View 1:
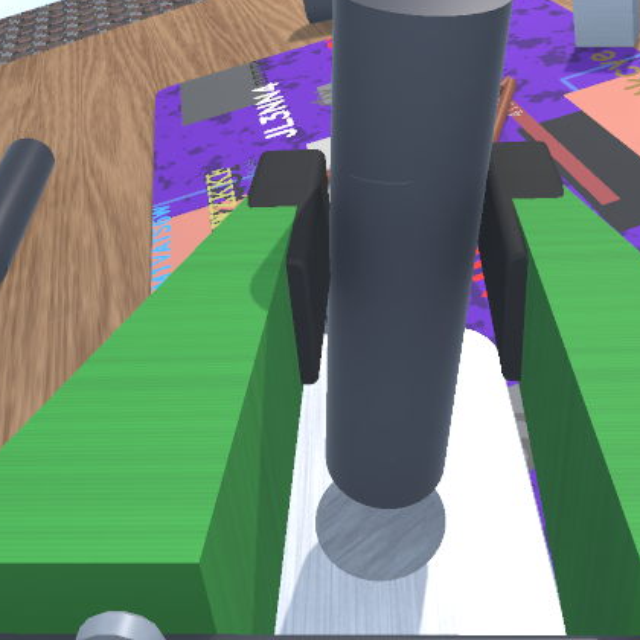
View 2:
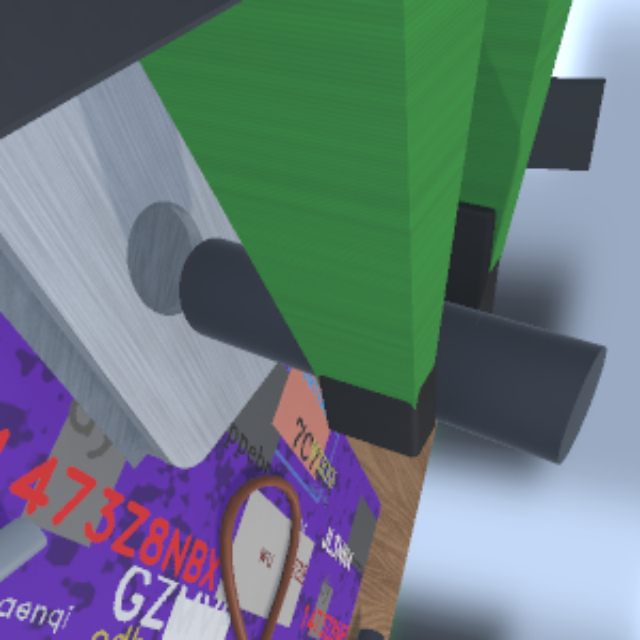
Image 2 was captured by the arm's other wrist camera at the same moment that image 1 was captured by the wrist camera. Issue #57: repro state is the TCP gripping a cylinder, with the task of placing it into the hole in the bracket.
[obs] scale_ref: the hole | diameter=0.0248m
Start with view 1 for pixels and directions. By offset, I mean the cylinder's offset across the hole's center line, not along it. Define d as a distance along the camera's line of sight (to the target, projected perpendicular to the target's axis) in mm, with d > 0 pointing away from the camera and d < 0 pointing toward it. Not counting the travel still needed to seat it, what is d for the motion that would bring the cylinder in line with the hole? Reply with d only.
-3.6
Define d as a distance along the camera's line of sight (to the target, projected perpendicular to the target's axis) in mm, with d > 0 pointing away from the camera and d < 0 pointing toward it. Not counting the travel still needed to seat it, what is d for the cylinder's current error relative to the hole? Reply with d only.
3.6
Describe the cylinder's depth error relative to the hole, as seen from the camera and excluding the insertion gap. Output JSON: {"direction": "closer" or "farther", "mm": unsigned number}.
{"direction": "farther", "mm": 3.6}
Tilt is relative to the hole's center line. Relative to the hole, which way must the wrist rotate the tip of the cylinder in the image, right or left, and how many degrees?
Right, 5 degrees
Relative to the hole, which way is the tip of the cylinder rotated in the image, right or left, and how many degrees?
Left, 5 degrees
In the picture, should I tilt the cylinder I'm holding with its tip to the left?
No
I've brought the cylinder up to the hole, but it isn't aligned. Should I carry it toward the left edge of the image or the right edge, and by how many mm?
The left edge, 1.7 mm
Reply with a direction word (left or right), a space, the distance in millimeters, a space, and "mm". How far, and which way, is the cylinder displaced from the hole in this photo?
right 1.7 mm
